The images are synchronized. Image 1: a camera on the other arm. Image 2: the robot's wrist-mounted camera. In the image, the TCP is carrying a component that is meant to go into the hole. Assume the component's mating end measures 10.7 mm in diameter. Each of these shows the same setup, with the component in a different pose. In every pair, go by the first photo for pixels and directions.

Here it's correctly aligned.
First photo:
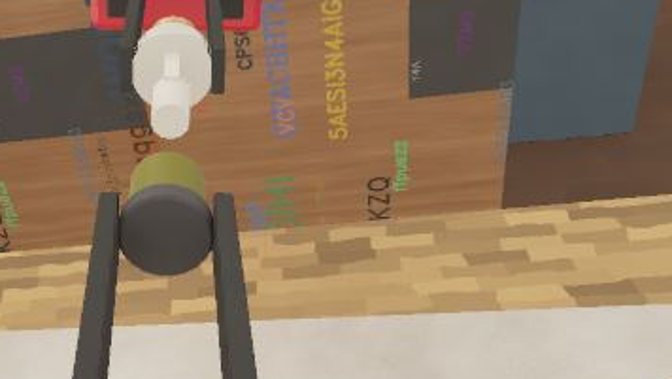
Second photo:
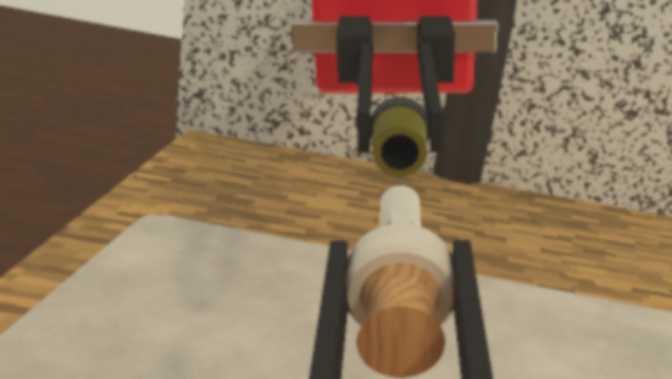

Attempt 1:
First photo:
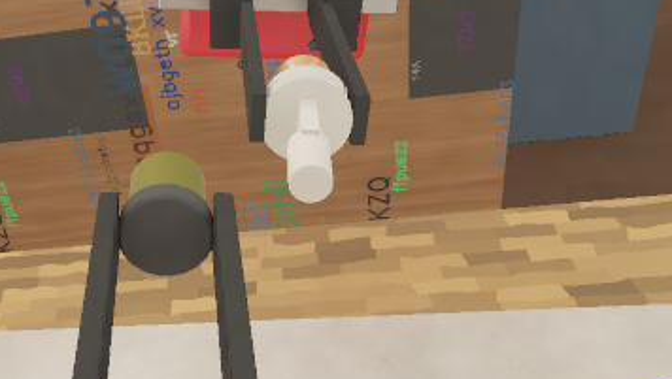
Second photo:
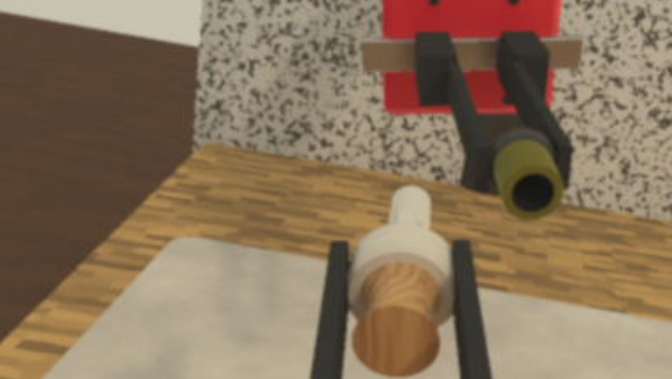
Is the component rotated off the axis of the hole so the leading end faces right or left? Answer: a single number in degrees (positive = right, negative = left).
-5
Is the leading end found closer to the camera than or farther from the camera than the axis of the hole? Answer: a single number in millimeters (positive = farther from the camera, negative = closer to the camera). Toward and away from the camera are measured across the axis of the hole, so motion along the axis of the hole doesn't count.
+6
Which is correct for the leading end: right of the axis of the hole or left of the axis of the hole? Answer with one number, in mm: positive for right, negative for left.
+34
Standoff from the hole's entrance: 3 mm
